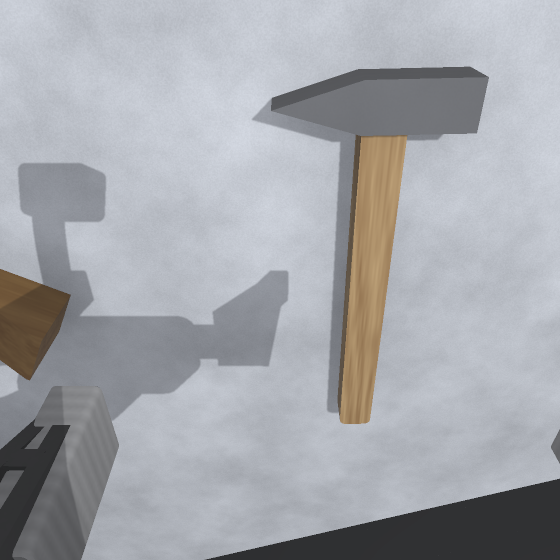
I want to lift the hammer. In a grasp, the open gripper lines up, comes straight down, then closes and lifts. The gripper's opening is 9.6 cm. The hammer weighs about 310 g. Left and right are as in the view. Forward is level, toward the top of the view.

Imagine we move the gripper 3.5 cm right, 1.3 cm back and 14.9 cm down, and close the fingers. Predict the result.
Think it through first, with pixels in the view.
Open fingertips: (280, 190) and (475, 189)
Their height above the table: 0.7 cm
Way in: clear.
The fingers overlap it by 1.0 cm from their tips.
Width at the pads: 2.0 cm
Once gripped, the pads press on it head-on.
Weight: about 310 g
Center of mass: (387, 133), 2.9 cm horizontally from the middle of where it's gripped
The pads can hold that.
Answer: It's held firmly, and lifts cleanly.

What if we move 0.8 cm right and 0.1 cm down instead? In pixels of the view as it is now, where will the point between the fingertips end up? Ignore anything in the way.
(372, 412)

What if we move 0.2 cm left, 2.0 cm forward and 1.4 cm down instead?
(328, 303)

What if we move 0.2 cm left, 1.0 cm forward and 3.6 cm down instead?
(319, 281)
